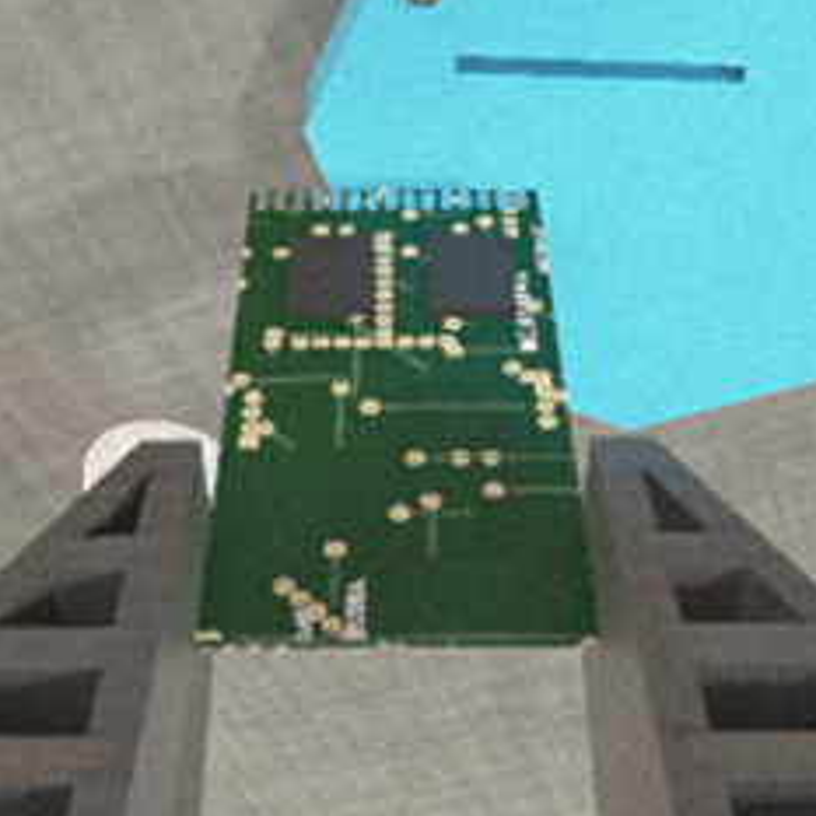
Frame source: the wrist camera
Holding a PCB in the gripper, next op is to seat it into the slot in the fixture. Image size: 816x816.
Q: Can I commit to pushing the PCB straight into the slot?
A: Not yet. Twist the PCB 3° clockwise, as seen from its back end. Move the PCB 24 mm to the right and 7 mm toward the viewer. Then guide it straight in.
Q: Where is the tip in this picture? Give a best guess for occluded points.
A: (393, 194)
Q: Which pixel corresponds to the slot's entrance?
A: (600, 72)
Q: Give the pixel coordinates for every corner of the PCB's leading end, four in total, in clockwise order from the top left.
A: (250, 189), (537, 187), (536, 199), (252, 202)
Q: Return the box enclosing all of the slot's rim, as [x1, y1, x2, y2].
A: [454, 58, 747, 85]
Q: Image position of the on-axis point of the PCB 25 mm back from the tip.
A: (395, 338)
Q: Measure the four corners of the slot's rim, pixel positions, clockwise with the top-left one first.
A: (455, 58), (747, 68), (743, 85), (454, 75)
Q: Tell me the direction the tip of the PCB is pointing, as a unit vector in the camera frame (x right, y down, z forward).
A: [0.00, -0.71, 0.70]
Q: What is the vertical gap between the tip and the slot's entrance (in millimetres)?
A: 8 mm
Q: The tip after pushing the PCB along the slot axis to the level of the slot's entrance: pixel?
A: (393, 154)
